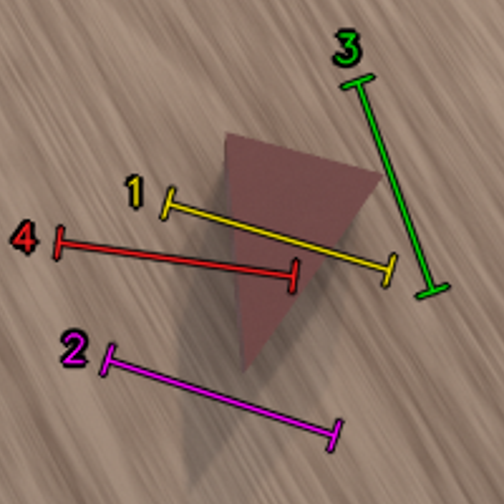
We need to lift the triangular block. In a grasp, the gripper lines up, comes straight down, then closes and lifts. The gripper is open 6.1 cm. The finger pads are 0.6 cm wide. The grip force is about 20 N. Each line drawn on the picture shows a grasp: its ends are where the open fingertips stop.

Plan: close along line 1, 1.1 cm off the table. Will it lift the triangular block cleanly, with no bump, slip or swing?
Yes
